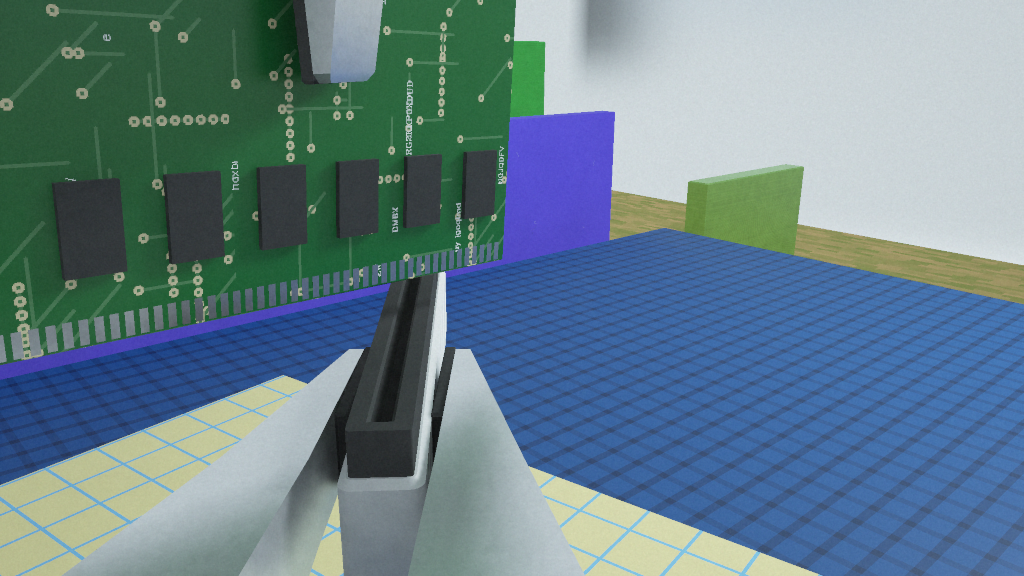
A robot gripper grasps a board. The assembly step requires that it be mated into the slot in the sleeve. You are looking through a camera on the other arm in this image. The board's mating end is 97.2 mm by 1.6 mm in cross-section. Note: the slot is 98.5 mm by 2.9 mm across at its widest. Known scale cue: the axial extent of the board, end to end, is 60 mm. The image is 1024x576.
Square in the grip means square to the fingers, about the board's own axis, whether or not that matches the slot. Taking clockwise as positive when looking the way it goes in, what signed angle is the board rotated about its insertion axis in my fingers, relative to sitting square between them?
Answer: 26°
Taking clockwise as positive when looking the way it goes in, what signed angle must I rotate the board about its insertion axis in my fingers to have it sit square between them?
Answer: -26°
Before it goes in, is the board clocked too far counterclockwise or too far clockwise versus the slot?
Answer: clockwise
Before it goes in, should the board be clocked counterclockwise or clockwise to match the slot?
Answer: counterclockwise
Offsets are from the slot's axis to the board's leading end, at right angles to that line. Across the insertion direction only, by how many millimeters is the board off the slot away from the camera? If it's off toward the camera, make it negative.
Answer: -20.4 mm
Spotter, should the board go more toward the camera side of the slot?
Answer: No
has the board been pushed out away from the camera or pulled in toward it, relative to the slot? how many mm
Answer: pulled in toward the camera, 20.4 mm
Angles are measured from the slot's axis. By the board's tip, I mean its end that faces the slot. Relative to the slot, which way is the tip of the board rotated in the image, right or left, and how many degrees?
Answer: Left, 3 degrees
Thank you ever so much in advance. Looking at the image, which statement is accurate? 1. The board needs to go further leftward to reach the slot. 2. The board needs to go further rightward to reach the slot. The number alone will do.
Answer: 2
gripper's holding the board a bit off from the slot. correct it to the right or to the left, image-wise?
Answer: to the right
